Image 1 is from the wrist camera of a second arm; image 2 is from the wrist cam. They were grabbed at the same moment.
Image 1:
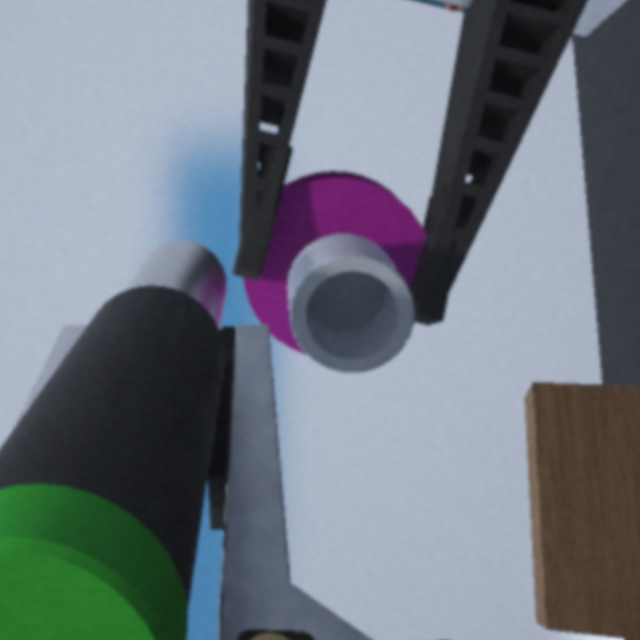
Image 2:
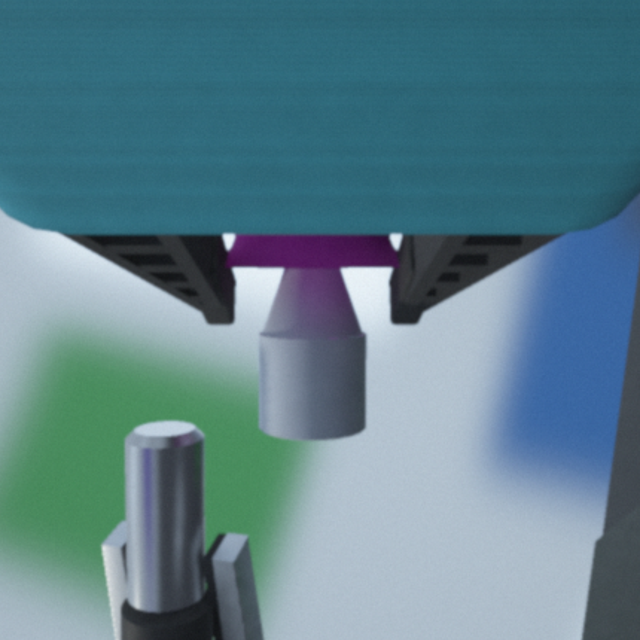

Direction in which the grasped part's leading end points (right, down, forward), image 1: [-0.10, 0.20, -0.98]
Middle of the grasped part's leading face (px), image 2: [312, 426]
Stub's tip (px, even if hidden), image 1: [183, 281]
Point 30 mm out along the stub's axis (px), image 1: [196, 247]
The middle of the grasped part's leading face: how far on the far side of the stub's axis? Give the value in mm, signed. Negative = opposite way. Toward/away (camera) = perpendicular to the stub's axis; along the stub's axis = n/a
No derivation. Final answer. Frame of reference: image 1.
6.6
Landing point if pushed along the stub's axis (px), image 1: [352, 317]
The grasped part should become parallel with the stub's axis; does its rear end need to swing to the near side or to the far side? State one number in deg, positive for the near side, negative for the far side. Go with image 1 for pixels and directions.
0.0
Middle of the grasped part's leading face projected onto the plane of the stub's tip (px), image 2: [312, 430]
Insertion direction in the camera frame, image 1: [-0.10, 0.20, -0.98]
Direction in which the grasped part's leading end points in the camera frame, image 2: [0.00, 1.00, 0.06]
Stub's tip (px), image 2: [165, 428]
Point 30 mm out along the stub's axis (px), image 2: [163, 292]
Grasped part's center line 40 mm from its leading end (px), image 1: [334, 265]
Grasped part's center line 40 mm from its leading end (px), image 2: [312, 241]
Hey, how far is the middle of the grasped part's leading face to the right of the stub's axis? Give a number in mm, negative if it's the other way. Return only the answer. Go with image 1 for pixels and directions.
31.9
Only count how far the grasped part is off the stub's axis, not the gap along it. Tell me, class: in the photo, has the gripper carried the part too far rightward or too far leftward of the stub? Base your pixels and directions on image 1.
It has carried it too far rightward.
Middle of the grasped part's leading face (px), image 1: [352, 315]
